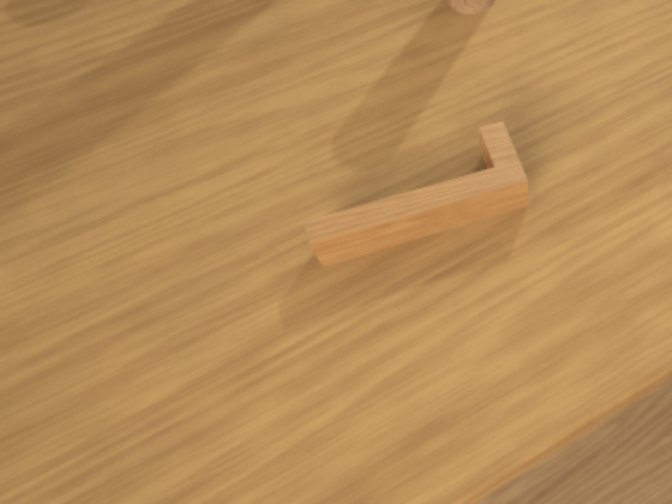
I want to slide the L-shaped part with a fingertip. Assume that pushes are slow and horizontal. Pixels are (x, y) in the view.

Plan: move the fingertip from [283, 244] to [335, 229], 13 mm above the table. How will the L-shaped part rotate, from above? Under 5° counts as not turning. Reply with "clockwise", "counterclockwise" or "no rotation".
no rotation
